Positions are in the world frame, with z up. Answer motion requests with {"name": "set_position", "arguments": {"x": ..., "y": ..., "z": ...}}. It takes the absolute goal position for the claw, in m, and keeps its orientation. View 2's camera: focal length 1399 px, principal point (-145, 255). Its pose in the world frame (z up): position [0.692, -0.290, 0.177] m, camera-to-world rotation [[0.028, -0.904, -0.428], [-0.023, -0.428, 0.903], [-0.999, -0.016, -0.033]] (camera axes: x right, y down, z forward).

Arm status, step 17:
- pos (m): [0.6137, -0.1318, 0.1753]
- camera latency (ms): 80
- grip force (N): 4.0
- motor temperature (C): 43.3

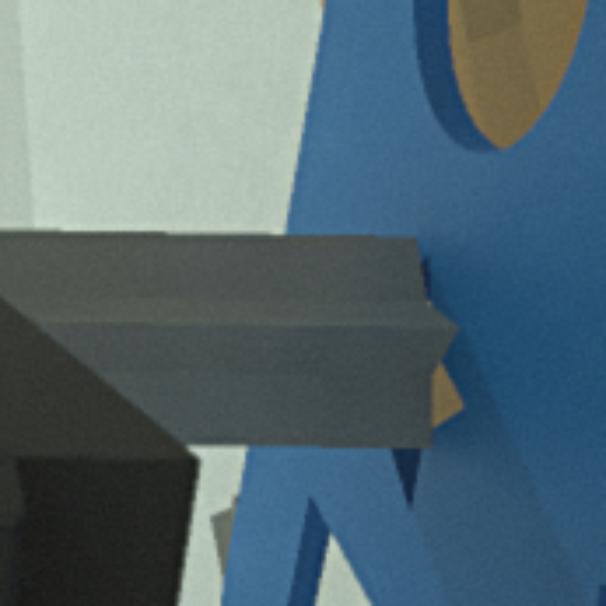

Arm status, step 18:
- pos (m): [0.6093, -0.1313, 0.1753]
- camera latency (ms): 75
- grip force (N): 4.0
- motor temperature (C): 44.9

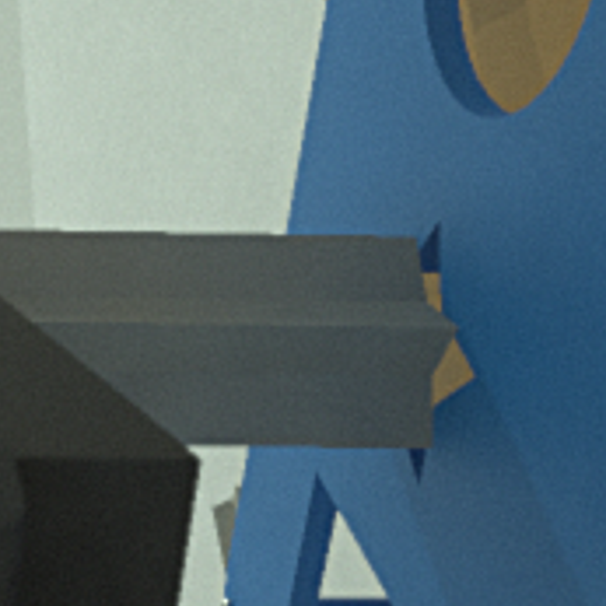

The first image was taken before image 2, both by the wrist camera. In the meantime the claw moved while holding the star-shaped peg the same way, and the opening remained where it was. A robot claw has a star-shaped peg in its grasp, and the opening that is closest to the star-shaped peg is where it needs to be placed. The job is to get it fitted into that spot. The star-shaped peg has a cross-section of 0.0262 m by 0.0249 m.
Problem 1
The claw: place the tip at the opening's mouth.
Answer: {"name": "set_position", "arguments": {"x": 0.6091, "y": -0.1311, "z": 0.1751}}
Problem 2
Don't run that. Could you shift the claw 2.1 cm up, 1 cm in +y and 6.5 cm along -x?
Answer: {"name": "set_position", "arguments": {"x": 0.5443, "y": -0.1213, "z": 0.1963}}
